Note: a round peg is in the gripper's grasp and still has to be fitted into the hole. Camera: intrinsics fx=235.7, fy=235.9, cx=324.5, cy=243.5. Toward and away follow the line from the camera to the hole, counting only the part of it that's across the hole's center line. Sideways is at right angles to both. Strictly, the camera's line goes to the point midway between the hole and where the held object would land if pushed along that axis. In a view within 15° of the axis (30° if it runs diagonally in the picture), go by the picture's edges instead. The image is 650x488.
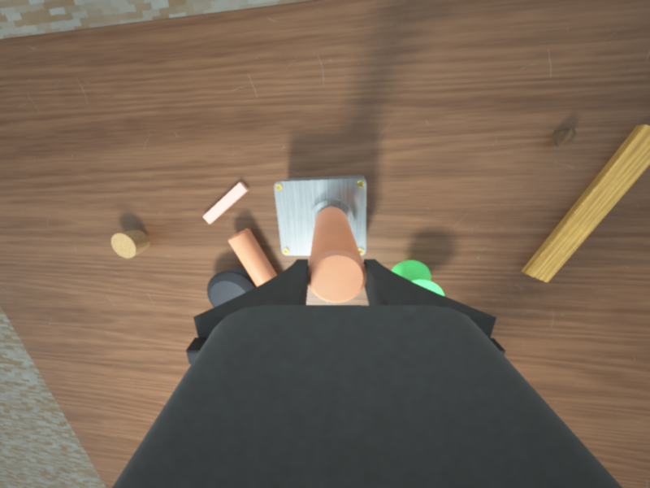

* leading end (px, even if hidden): [331, 222]
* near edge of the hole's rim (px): [337, 207]
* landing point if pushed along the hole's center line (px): [333, 218]

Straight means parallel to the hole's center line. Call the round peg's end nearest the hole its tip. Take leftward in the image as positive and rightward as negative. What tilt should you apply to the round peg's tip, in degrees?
-7°

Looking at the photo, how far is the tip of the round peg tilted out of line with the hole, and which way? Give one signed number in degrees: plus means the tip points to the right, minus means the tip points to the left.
-7°
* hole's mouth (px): [331, 222]
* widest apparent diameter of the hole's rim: 32 px
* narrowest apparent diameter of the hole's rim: 31 px
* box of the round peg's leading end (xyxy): [317, 208, 345, 235]

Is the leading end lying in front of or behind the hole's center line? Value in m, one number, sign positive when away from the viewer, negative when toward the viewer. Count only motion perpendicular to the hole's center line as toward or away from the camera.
-0.0042
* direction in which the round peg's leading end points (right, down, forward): [0.00, -0.35, 0.94]
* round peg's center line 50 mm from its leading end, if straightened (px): [324, 240]
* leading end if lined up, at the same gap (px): [329, 226]
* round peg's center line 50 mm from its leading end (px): [333, 240]

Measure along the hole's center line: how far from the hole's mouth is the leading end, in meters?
Unclear from this far: about 0.0100 to 0.0340 m. A closer look would help.
